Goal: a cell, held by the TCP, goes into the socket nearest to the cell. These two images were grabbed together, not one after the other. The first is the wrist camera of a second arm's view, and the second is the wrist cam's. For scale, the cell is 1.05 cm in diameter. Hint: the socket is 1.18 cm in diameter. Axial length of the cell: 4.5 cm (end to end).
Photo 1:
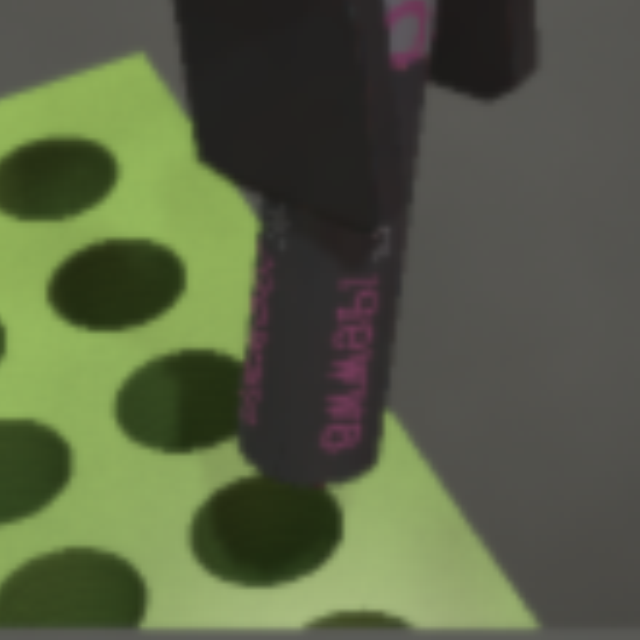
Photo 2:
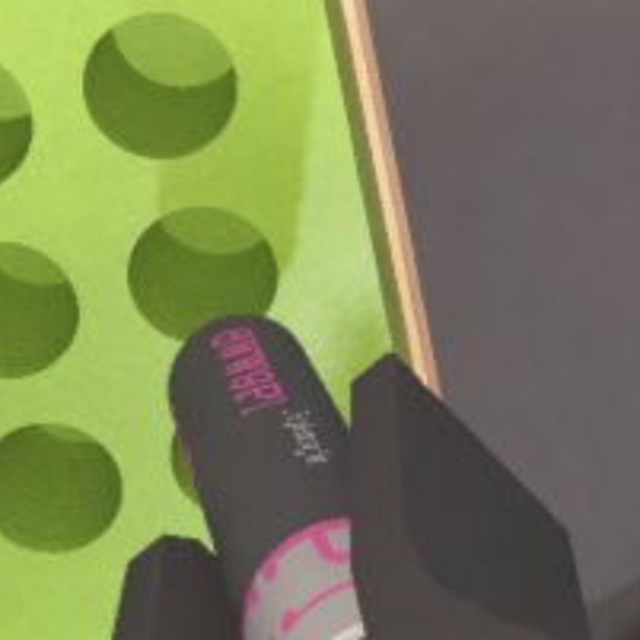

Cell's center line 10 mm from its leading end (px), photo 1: (321, 331)
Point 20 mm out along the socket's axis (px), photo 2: (176, 414)
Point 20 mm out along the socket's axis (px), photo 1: (238, 330)
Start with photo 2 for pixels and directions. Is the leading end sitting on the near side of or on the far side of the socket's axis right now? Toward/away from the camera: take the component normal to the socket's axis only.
Far side
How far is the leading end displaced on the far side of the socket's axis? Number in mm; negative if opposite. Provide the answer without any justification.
2.7
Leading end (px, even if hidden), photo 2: (238, 382)
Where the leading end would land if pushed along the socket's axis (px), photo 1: (320, 549)
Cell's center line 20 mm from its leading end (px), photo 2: (291, 503)
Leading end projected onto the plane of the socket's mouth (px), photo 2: (247, 315)
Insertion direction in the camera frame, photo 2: [0.00, -0.23, 0.97]
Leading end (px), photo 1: (307, 450)
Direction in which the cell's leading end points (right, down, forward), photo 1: [-0.10, 0.91, 0.39]
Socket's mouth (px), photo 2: (202, 276)
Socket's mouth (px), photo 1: (266, 528)
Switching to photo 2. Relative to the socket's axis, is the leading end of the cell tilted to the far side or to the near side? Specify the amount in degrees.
11° to the far side
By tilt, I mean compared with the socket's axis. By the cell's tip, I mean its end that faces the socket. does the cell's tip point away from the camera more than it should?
yes
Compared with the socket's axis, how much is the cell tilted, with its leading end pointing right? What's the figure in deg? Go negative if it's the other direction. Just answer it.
-11
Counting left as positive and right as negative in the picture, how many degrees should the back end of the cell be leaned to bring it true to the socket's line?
11°
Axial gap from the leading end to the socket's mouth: 10.2 mm
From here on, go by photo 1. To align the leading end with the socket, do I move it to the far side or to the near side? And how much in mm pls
2.9 mm to the far side
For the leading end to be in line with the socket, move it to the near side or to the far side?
Far side
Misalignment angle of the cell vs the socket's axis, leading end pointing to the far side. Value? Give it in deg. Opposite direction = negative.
-10
